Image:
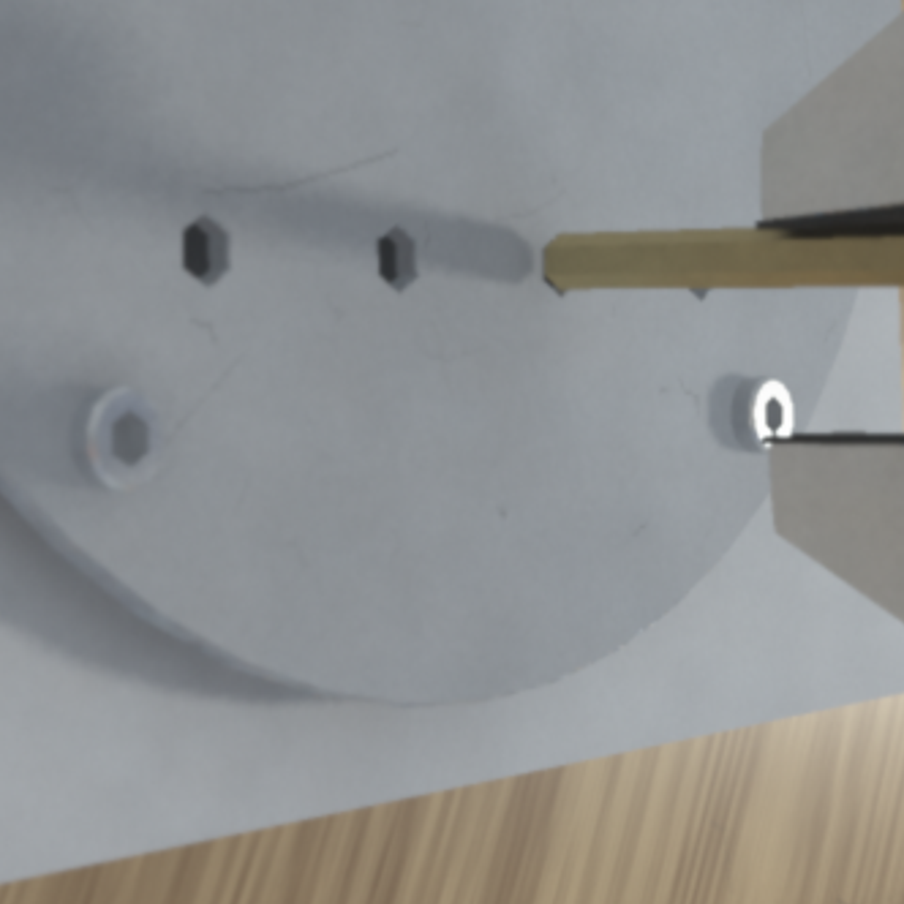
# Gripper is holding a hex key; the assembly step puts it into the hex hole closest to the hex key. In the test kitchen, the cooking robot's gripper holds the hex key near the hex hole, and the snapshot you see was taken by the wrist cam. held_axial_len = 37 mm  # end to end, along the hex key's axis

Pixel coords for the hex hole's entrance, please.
[560, 265]
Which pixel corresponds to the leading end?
[556, 261]
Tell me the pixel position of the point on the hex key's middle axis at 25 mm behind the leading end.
[864, 255]
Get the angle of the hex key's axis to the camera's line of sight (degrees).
56 deg
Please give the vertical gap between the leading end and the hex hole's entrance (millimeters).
1.4 mm
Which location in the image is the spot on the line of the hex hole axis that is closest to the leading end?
[575, 264]
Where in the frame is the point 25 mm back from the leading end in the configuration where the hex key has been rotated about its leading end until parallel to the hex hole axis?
[863, 236]
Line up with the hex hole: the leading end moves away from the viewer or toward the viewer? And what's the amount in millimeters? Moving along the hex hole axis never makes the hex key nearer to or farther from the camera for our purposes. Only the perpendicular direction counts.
away, 2.5 mm
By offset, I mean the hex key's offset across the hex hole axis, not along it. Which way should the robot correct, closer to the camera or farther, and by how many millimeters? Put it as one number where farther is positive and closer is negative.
+2.5 mm
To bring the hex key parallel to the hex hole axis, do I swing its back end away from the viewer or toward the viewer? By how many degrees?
0 deg
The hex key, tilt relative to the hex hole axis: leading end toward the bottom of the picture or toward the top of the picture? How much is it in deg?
up, 3 deg
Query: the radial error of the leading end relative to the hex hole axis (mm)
2.6 mm
